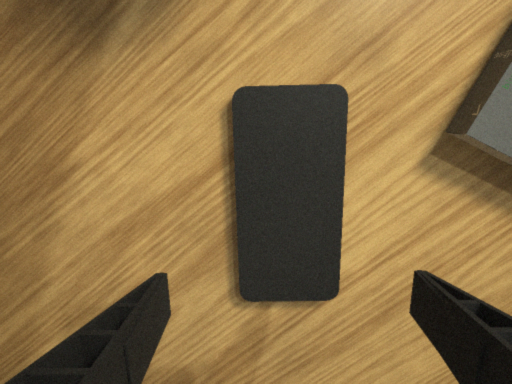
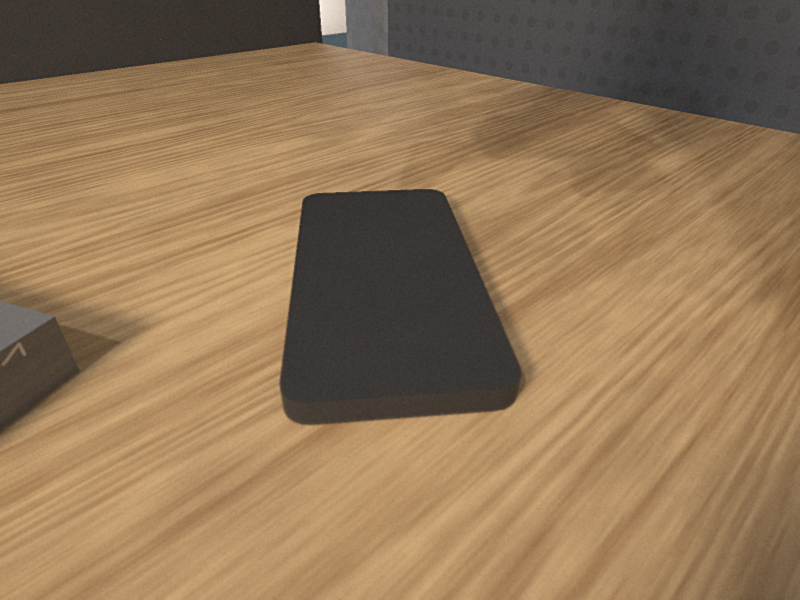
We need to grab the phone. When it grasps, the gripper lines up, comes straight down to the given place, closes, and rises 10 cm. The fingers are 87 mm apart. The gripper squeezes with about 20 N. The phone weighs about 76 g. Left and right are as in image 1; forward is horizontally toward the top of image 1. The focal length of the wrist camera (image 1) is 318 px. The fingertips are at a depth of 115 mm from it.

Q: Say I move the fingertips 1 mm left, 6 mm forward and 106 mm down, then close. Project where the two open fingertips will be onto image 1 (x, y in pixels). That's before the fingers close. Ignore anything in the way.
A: (209, 199) and (337, 197)

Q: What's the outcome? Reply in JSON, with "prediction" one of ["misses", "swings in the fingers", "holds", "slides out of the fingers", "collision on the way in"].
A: {"prediction": "collision on the way in"}

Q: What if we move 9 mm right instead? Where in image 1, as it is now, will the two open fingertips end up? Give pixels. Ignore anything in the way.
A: (194, 294) and (437, 292)

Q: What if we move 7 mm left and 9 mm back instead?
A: (152, 316) and (388, 314)

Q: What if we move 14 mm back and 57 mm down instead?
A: (199, 258) and (359, 256)
